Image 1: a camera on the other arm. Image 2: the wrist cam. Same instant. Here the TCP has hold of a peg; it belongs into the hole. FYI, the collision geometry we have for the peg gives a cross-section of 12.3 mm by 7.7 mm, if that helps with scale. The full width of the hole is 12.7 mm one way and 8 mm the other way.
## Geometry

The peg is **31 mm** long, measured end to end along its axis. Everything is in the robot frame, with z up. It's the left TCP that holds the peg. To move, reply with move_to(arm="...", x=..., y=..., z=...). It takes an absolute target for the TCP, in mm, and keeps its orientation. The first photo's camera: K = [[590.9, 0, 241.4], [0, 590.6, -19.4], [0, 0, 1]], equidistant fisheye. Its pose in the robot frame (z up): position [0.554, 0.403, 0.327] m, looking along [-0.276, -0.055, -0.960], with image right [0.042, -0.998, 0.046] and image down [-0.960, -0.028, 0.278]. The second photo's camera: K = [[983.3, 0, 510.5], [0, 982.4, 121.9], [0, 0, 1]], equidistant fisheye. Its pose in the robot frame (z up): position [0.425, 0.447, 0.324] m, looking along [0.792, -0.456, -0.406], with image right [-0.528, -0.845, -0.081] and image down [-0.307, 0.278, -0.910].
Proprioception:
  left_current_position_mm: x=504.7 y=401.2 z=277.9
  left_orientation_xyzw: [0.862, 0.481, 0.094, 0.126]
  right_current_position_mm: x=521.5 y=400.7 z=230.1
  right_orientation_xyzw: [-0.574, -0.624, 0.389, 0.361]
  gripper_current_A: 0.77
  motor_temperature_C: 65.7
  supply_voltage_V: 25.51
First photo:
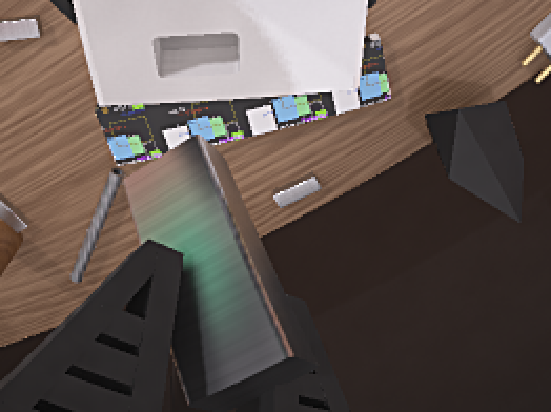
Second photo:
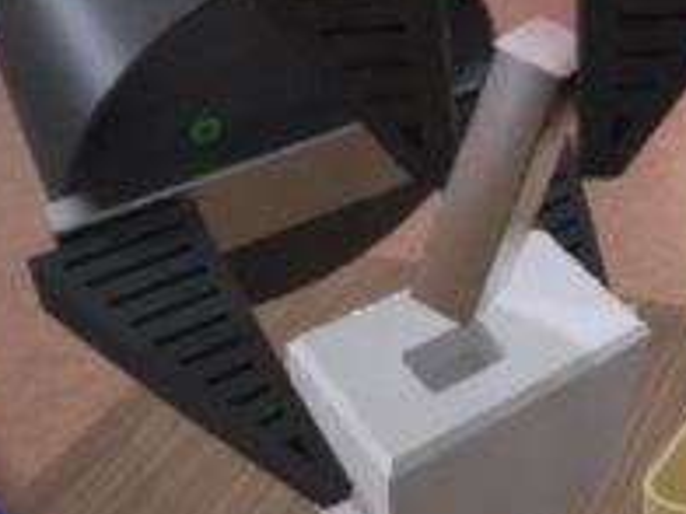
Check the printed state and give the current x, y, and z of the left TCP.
x=504.7 y=401.2 z=277.9
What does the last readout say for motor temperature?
65.7 C
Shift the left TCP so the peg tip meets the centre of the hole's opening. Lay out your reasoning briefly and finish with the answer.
Now at x=504.7 y=401.2 z=277.9
Move by x=9.4 y=-2.4 z=-16.6
x: 504.7 + 9.4 = 514.1
y: 401.2 - 2.4 = 398.8
z: 277.9 - 16.6 = 261.3
=> move_to(arm="left", x=514.1, y=398.8, z=261.3)
